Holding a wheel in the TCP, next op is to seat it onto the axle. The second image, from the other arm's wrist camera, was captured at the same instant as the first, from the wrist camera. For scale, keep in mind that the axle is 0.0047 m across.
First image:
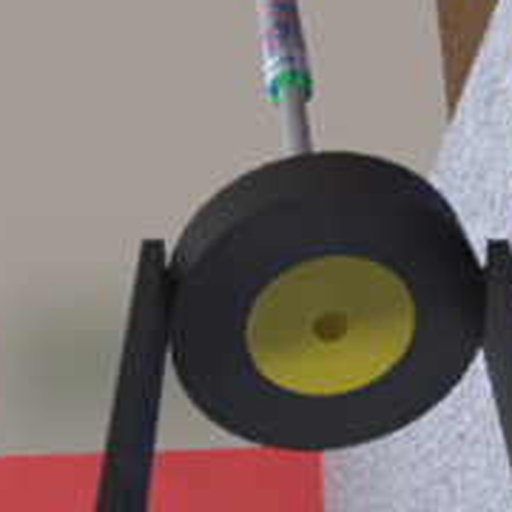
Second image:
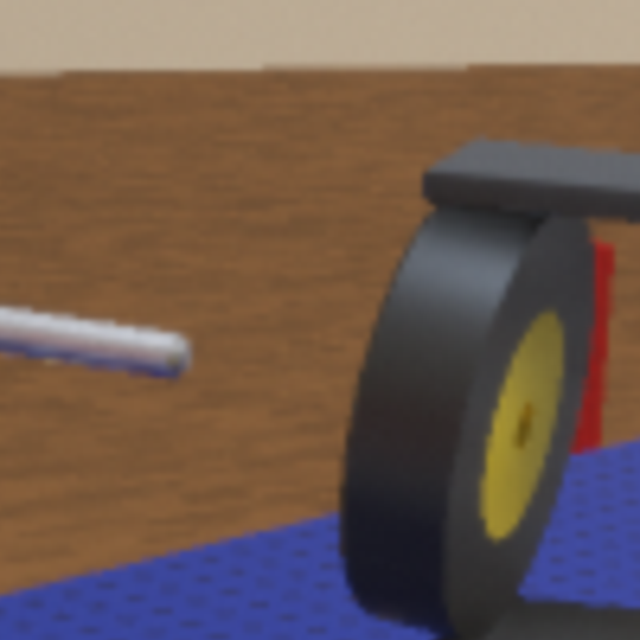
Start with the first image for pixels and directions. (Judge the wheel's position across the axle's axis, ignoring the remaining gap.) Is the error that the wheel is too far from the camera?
Yes
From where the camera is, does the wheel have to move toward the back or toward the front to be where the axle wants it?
front
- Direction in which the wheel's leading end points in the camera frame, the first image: [-0.14, -0.45, 0.88]
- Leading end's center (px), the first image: (318, 282)
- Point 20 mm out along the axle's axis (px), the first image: (315, 251)
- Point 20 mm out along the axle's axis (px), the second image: (376, 388)
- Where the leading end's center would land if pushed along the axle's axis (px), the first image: (305, 196)
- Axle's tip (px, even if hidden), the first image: (305, 187)
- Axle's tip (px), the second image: (185, 358)
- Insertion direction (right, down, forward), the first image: [-0.05, -0.41, 0.91]
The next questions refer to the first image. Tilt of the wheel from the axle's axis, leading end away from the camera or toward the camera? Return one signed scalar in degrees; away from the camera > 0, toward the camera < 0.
-3.3
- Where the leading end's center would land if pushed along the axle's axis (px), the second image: (178, 362)
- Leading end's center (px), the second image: (423, 400)
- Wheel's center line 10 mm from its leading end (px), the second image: (517, 424)
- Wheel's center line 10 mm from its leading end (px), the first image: (330, 324)
